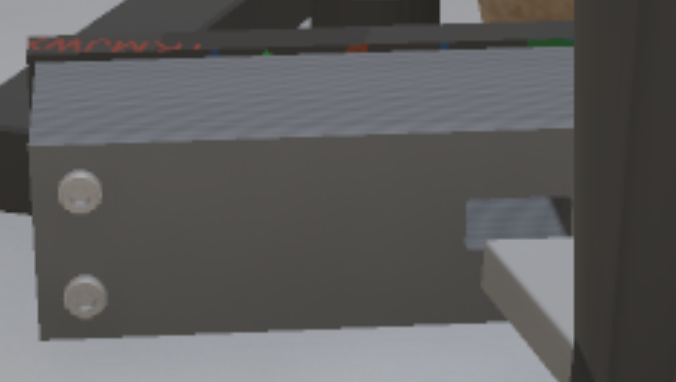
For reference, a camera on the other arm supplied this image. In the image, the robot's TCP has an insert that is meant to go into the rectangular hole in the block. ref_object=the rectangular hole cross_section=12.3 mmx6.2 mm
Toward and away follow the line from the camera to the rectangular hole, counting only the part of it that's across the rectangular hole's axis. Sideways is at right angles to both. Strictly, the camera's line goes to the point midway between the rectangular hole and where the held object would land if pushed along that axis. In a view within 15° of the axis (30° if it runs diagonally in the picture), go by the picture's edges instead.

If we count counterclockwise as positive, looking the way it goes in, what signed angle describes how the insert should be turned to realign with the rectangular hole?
5°
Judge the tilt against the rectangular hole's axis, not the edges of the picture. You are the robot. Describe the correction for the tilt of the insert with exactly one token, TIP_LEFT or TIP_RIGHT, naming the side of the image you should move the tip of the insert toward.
TIP_RIGHT
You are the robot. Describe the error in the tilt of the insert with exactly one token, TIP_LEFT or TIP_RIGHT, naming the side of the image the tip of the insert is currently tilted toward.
TIP_LEFT
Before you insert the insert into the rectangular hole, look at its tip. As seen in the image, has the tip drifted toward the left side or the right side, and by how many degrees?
The left side, 9 degrees
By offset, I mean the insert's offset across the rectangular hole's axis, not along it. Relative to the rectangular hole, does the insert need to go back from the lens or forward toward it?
Forward toward the lens, 0.9 mm.
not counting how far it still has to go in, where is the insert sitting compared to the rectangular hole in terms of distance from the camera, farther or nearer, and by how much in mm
farther, 0.9 mm
